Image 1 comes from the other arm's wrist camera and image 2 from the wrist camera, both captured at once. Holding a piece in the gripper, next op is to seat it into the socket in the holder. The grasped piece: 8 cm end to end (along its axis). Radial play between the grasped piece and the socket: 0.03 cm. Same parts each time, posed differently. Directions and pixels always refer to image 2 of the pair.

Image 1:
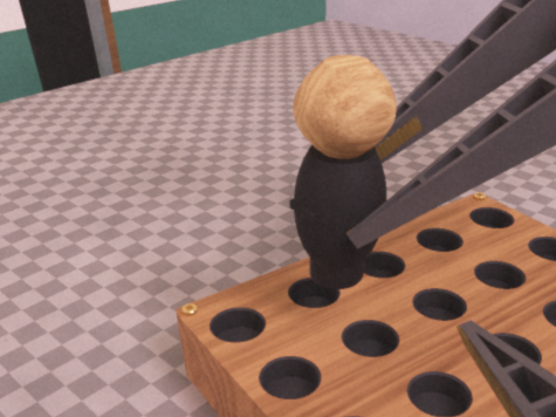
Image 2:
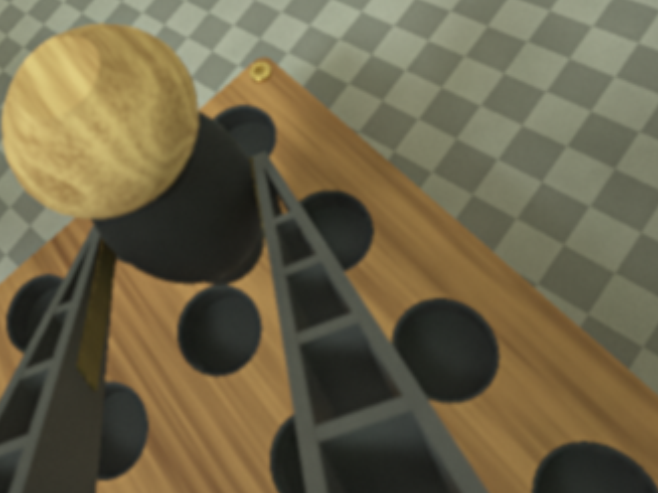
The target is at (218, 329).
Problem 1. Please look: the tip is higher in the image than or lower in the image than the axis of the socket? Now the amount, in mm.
14.6 mm higher

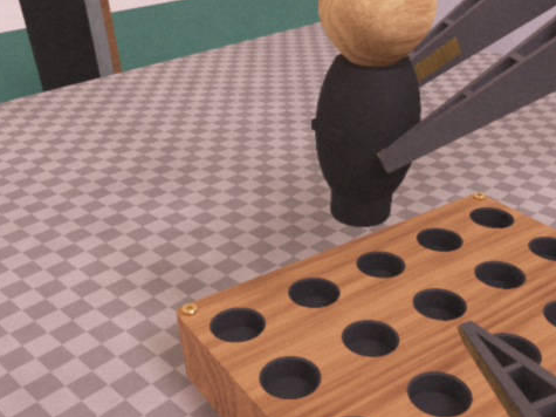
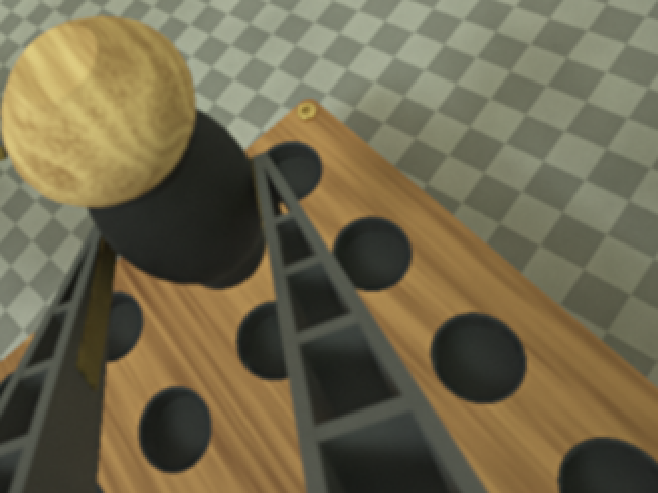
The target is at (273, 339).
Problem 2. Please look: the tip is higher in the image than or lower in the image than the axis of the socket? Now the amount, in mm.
7.5 mm higher

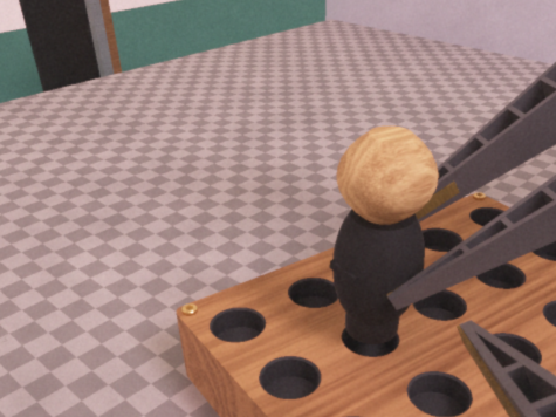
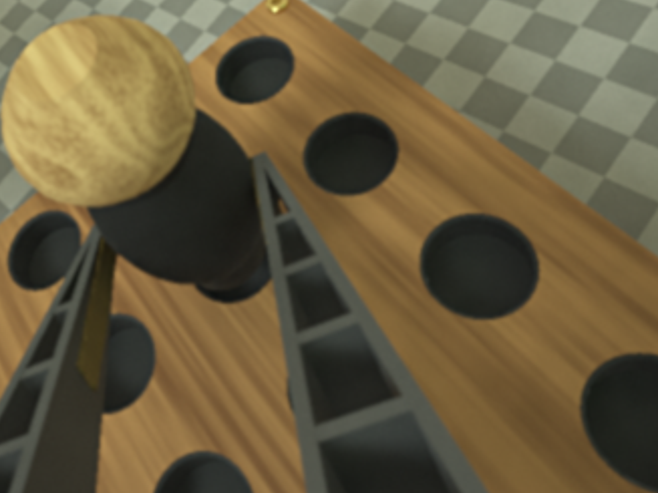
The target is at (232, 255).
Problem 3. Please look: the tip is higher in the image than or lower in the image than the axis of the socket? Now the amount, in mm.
0.1 mm higher

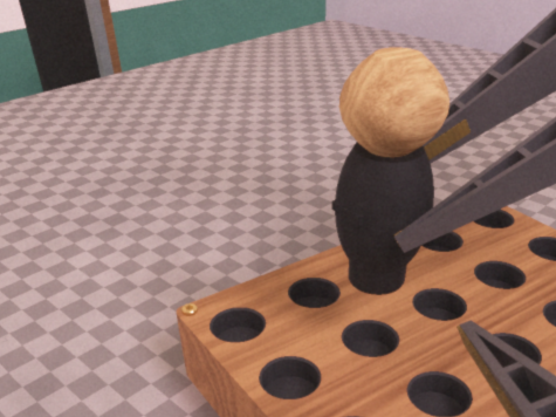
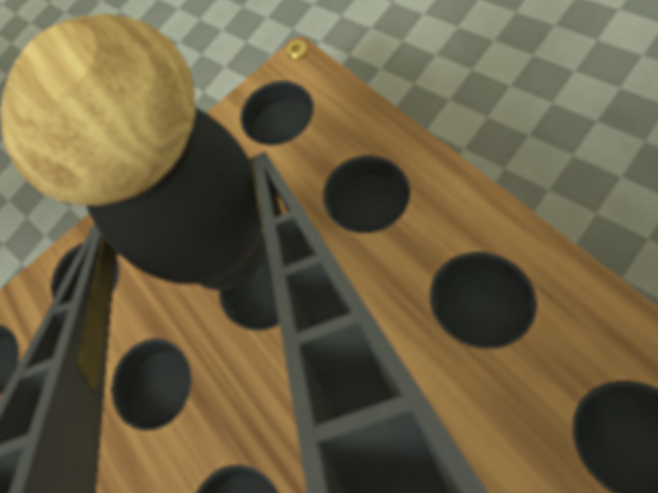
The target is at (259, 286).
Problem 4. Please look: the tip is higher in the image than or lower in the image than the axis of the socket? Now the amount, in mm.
0.0 mm

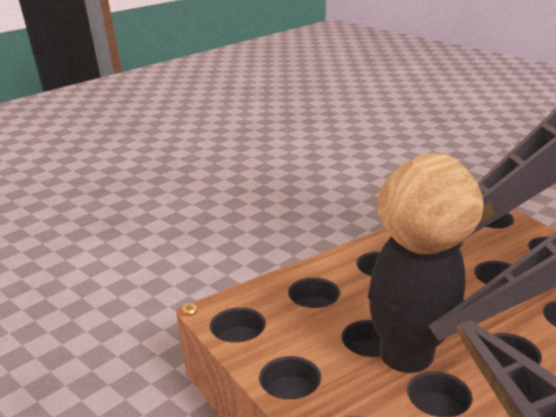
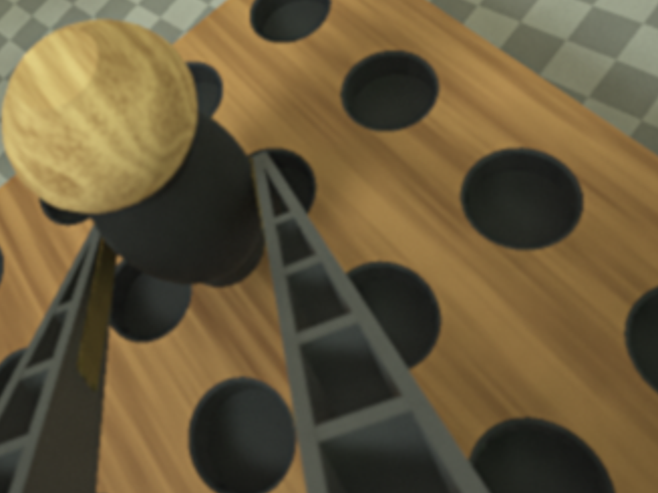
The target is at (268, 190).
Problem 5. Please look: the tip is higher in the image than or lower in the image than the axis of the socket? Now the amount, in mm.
12.9 mm lower
